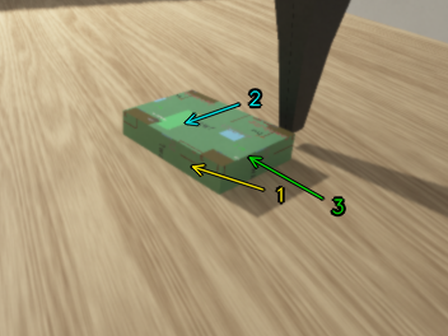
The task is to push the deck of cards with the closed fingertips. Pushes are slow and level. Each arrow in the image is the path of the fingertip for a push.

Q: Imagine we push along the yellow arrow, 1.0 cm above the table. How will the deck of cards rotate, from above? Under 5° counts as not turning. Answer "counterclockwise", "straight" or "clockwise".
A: clockwise
